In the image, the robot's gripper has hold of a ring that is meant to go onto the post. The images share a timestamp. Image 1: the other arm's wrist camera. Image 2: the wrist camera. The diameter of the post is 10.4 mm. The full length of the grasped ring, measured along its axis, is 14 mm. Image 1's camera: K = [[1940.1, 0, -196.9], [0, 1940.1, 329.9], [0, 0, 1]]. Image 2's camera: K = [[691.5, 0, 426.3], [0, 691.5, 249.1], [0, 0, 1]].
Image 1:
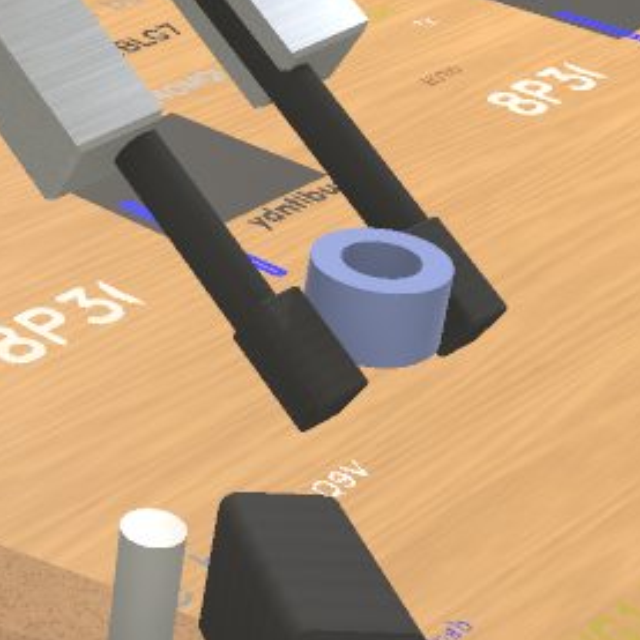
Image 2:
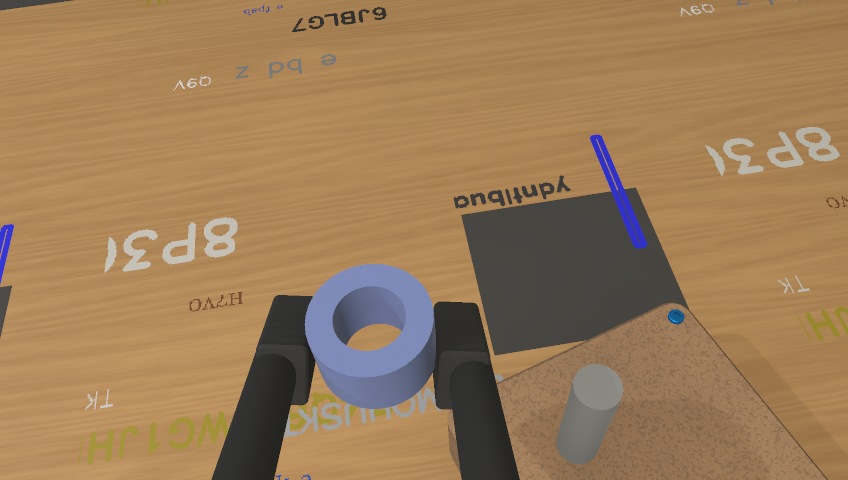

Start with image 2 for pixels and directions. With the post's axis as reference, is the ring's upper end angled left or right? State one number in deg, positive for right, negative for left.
0
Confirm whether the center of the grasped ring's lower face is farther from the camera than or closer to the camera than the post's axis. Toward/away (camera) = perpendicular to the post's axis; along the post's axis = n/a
closer
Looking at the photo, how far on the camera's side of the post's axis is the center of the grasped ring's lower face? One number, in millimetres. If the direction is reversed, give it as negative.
6.7
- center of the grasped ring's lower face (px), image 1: (368, 333)
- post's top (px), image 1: (153, 528)
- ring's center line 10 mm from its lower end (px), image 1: (378, 279)
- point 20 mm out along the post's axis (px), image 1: (166, 420)
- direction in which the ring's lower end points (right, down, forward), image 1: [-0.01, 0.86, 0.51]
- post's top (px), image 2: (598, 386)
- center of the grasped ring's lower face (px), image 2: (377, 353)
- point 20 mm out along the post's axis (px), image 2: (614, 342)
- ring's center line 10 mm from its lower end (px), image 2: (371, 327)
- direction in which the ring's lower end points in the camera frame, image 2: [0.05, 0.57, 0.82]
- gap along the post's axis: 21.0 mm
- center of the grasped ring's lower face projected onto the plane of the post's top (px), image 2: (388, 398)
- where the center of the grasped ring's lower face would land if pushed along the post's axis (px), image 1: (349, 441)
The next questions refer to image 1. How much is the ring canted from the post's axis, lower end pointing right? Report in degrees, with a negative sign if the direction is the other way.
0
